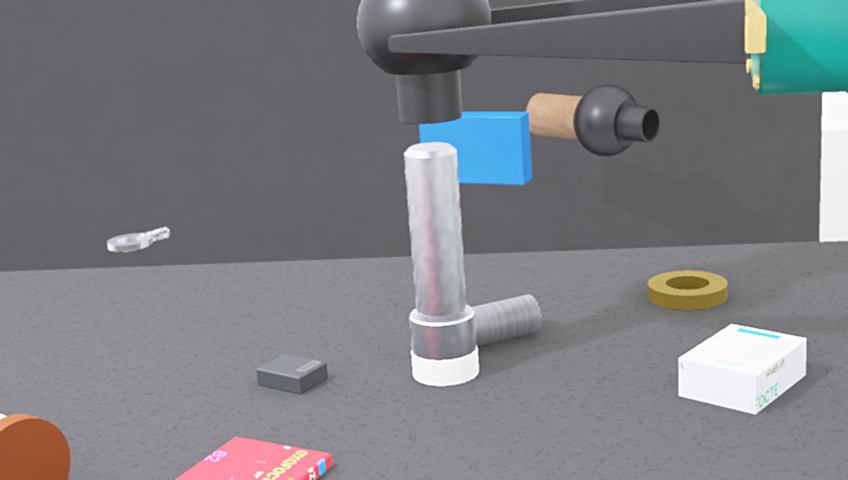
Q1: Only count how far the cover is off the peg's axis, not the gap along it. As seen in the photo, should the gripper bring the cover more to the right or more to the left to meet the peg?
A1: It should bring it more to the left.
